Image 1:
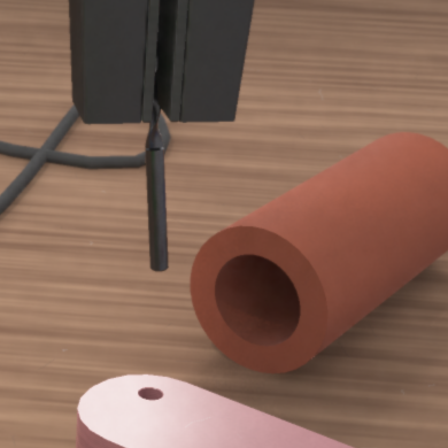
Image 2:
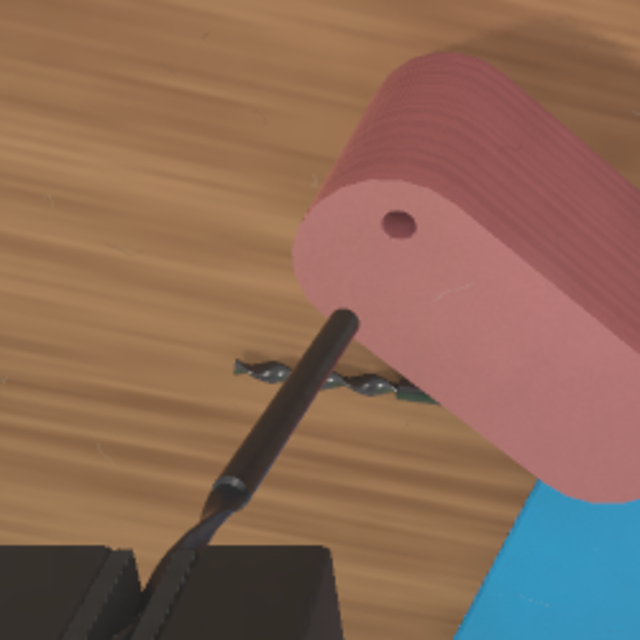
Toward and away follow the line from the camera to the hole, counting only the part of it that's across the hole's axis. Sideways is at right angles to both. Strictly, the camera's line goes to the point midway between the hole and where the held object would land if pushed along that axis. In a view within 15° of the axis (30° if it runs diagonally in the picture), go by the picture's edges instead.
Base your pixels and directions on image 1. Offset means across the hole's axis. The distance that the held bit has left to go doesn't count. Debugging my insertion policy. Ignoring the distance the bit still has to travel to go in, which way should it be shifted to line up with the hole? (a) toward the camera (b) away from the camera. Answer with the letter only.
a
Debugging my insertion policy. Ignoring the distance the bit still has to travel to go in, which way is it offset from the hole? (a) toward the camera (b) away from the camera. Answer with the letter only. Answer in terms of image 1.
b
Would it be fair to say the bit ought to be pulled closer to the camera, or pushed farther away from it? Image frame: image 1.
pulled
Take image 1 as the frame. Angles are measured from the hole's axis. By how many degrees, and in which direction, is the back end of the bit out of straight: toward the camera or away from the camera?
7°, away from the camera
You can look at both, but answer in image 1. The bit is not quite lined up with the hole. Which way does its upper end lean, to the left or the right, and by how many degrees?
To the left, 6°
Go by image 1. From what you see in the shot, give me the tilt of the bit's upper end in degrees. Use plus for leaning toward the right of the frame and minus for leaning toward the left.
-6°
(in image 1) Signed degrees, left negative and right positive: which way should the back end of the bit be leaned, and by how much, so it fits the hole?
+6°
